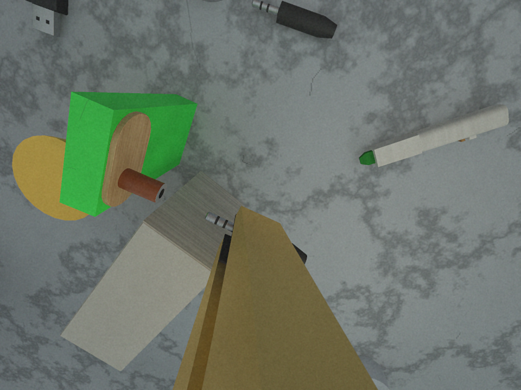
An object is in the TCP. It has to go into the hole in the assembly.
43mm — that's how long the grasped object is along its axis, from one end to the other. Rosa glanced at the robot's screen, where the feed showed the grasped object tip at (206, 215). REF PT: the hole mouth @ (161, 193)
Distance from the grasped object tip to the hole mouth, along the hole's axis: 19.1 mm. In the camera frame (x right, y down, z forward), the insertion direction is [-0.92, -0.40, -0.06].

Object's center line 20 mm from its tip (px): (252, 236)
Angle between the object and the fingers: 82 deg
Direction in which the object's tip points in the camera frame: [-0.90, -0.44, -0.05]
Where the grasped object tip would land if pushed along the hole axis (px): (160, 195)
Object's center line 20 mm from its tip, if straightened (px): (253, 234)
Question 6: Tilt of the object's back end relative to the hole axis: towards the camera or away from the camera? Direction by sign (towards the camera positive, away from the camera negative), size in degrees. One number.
0
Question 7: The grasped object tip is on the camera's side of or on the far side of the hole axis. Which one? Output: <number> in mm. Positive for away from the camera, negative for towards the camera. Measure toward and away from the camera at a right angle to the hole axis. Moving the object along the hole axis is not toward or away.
0.7
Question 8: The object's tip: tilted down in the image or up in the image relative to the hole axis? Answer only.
Up
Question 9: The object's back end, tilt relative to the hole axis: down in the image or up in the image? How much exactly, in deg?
3 deg down
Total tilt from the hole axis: 3 deg
